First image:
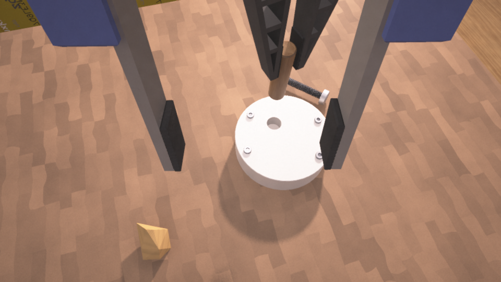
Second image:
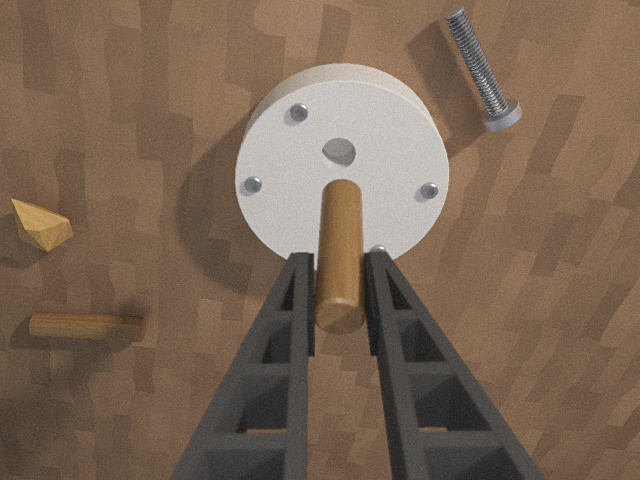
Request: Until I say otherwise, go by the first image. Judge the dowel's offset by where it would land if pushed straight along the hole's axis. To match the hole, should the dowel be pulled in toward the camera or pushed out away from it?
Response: Pulled in
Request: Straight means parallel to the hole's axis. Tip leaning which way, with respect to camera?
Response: Away from the camera.
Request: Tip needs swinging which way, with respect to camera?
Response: Toward the camera.
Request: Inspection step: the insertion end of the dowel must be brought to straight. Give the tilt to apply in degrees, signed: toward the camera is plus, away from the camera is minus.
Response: 6°
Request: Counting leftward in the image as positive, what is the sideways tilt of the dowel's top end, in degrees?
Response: -2°
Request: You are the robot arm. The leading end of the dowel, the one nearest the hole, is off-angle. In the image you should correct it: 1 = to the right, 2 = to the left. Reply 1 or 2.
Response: 1
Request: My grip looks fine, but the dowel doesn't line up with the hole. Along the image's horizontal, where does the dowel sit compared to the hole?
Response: To the left of it.
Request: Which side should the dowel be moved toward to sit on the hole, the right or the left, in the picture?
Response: right
